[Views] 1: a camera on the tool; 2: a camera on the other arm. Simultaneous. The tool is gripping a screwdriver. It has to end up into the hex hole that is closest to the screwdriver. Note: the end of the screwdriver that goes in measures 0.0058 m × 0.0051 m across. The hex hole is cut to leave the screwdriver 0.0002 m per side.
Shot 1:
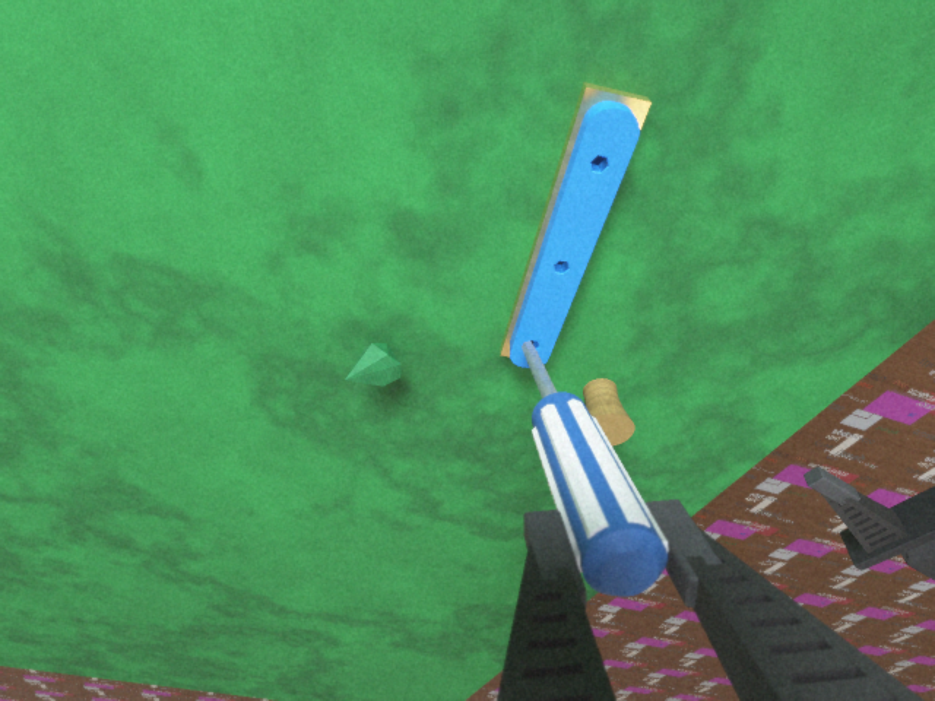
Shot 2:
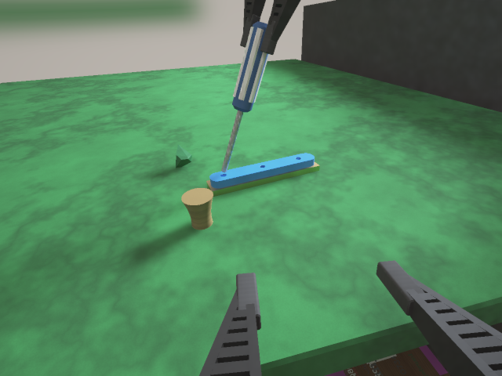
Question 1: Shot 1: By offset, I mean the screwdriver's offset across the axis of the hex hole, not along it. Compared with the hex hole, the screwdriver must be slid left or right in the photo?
Right
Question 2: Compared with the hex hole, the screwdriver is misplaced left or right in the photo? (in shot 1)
Left
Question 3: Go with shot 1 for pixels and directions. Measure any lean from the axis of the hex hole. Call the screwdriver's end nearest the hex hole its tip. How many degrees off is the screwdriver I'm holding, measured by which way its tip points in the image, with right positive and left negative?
-8°
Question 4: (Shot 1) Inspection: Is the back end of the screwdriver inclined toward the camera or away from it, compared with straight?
The back end is inclined 19° toward the camera.
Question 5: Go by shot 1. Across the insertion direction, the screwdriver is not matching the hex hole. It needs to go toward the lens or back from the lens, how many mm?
Back from the lens, 2.2 mm.
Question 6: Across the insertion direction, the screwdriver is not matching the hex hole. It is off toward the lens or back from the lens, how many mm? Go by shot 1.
Toward the lens, 2.2 mm.
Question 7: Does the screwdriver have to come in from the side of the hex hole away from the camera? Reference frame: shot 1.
No
